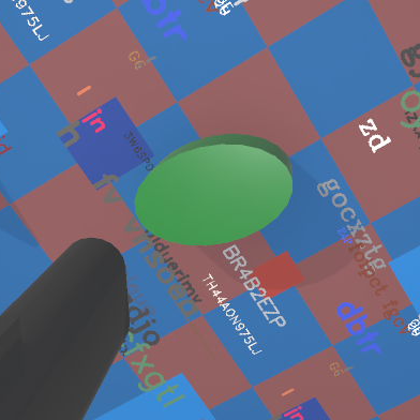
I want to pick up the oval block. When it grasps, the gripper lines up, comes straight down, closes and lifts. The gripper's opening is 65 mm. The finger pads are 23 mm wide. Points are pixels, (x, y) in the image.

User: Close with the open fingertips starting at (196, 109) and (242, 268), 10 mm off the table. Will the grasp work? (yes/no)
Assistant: yes
